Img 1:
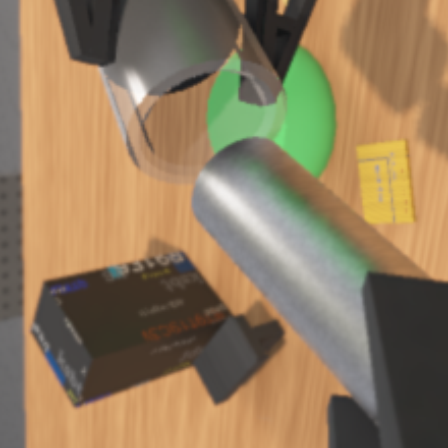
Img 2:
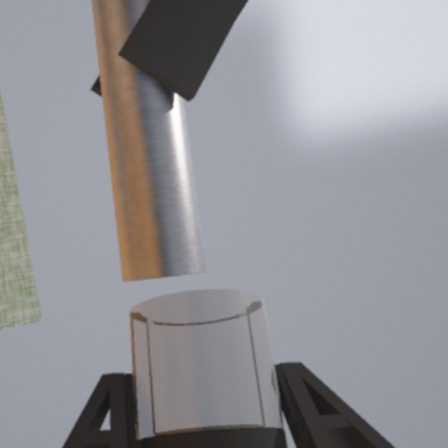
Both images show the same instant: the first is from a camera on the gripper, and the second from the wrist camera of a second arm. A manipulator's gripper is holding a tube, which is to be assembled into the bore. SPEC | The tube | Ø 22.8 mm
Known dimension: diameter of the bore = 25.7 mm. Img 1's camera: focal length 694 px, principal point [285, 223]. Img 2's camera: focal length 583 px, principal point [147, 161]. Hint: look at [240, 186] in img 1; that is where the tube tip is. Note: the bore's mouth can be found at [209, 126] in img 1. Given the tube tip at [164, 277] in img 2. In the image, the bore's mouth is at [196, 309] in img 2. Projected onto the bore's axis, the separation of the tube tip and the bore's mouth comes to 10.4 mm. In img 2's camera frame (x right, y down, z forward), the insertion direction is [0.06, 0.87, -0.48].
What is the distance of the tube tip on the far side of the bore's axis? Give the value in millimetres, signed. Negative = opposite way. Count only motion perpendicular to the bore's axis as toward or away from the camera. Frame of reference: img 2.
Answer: +4.5
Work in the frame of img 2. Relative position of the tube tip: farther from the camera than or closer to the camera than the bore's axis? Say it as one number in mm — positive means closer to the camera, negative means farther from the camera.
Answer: -4.5
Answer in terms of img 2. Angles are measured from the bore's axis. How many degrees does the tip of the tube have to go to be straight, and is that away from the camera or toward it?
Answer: 17°, toward the camera
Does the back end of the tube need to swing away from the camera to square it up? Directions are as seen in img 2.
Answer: Yes
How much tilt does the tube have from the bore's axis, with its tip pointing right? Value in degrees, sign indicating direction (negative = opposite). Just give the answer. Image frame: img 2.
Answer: +2
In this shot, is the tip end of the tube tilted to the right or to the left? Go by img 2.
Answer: It's tilted to the right.
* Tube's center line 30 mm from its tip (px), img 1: [328, 273]
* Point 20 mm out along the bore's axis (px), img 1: [242, 200]
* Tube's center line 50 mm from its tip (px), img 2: [142, 100]
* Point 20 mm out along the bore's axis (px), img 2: [188, 235]
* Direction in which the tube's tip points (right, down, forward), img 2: [0.12, 0.97, -0.21]
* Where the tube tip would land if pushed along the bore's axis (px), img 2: [167, 316]
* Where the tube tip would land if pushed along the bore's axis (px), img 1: [224, 150]
